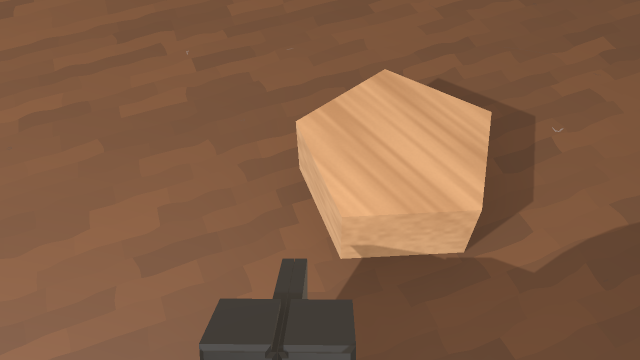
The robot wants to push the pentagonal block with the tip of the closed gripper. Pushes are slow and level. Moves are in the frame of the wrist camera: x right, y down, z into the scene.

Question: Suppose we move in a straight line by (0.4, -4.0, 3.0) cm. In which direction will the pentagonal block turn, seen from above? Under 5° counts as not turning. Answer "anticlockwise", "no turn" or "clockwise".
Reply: clockwise

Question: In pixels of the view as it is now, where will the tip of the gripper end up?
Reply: (311, 152)
